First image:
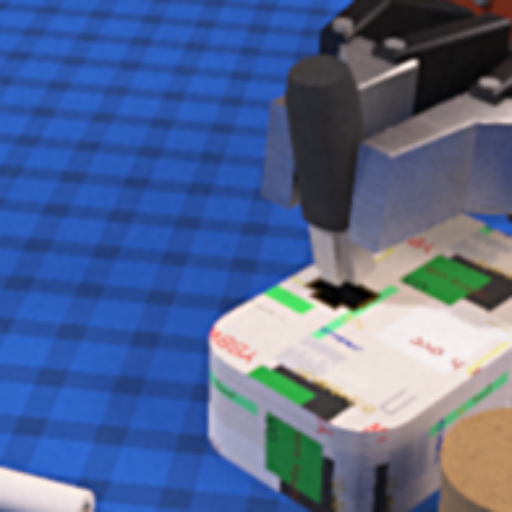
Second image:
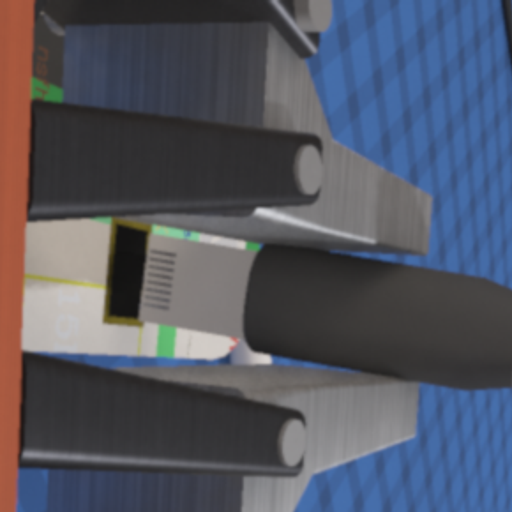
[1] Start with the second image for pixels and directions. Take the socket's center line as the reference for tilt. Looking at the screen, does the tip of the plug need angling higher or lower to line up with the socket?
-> Lower

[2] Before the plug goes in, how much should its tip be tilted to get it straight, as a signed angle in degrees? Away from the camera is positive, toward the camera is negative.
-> +9°

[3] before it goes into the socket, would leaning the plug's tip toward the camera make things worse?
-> yes

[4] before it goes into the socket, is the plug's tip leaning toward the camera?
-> yes

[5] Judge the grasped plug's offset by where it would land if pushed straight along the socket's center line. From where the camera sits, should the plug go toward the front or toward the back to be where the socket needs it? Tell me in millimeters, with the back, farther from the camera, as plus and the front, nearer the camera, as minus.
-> +1.2 mm

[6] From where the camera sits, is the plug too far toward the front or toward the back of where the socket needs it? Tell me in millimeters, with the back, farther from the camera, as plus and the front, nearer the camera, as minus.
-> -1.2 mm

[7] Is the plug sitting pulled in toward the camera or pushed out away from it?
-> Pulled in toward the camera, 1.2 mm.
